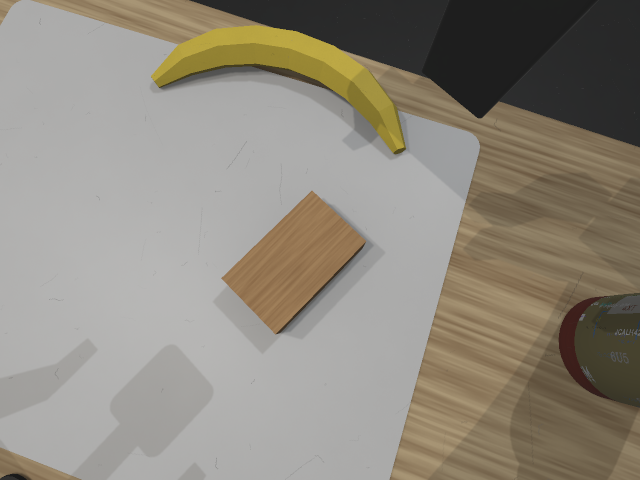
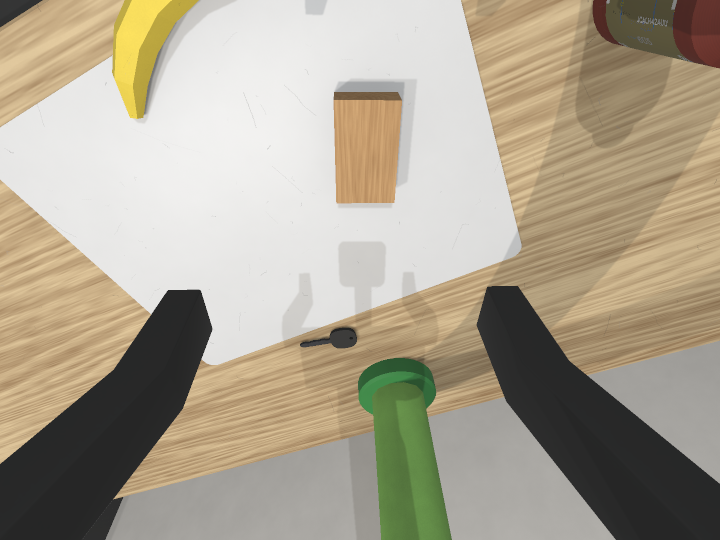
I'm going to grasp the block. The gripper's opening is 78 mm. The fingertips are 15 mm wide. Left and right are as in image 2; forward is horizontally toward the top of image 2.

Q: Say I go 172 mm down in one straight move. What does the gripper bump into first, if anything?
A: Nothing
